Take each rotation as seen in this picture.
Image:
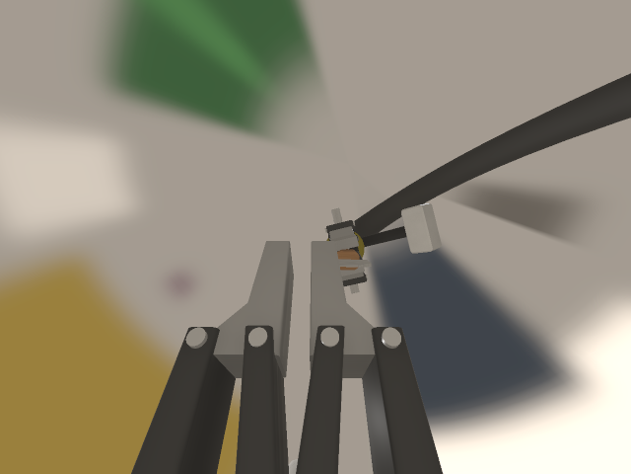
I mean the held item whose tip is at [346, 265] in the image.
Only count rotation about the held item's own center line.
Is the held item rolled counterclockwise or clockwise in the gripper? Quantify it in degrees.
14° clockwise
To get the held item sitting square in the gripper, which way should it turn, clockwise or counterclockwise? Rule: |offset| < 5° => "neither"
Counterclockwise
